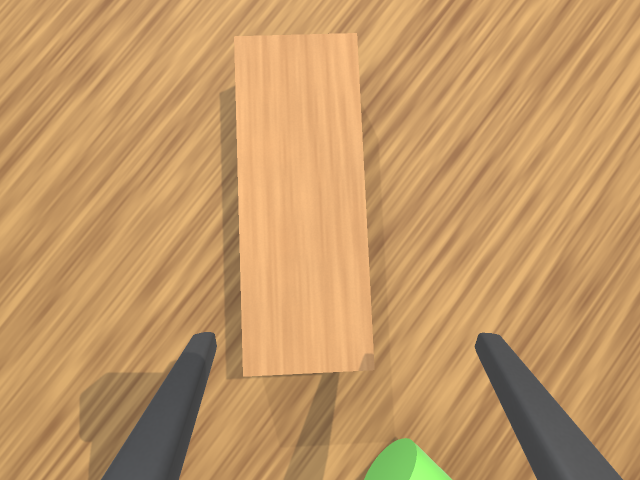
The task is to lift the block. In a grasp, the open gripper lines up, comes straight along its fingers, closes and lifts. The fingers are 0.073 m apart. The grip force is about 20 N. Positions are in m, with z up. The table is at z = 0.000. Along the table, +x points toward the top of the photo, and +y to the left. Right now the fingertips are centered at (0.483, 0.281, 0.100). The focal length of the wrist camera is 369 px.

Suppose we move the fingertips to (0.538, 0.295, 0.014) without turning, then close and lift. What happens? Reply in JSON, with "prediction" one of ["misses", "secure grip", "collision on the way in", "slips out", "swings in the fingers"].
{"prediction": "secure grip"}

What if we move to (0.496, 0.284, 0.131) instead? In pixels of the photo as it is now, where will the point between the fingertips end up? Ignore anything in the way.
(347, 304)

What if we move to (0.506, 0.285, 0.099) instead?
(331, 257)

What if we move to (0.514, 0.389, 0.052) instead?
(72, 240)

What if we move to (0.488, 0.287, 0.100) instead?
(325, 322)

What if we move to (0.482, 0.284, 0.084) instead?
(332, 332)

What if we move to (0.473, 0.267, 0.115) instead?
(411, 393)

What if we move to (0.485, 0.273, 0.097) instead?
(372, 330)
